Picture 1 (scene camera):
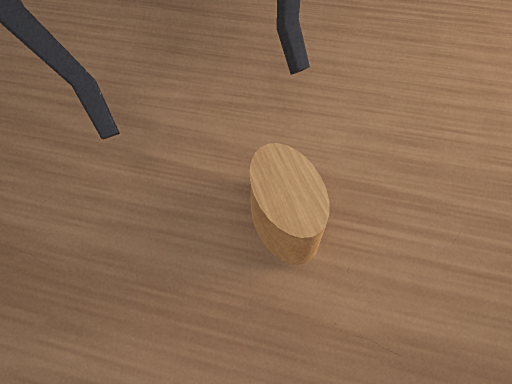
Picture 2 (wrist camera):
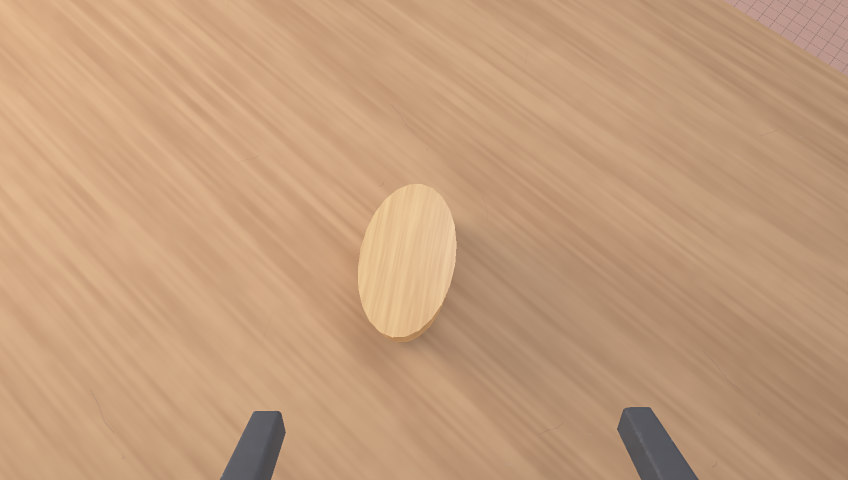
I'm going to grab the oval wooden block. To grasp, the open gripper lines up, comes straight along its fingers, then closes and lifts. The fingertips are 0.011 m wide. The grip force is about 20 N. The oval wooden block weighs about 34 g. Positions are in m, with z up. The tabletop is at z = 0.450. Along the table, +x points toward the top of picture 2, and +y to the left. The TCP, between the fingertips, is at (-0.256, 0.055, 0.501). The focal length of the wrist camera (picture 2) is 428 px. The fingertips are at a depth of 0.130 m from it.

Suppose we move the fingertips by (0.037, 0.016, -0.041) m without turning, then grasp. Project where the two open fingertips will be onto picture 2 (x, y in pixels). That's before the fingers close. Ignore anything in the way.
(284, 314) and (527, 312)

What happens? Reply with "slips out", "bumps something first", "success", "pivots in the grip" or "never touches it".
success
